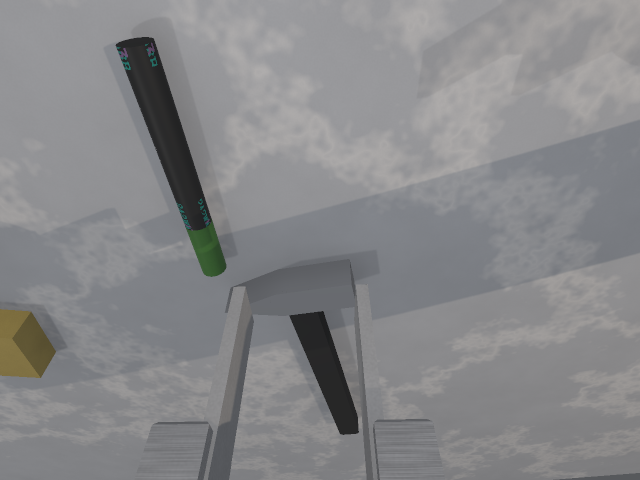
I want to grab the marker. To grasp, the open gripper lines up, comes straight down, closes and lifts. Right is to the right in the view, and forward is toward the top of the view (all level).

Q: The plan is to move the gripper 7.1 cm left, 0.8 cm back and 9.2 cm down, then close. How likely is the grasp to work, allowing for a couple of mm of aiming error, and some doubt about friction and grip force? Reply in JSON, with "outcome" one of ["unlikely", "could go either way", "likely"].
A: {"outcome": "likely"}

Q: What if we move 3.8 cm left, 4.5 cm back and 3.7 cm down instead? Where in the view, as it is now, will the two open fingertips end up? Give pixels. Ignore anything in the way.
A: (196, 302) and (270, 301)

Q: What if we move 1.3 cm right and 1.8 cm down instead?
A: (287, 268) and (383, 266)

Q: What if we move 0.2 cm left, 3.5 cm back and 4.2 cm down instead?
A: (265, 283) and (340, 281)

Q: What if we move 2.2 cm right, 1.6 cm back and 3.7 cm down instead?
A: (312, 262) and (395, 261)
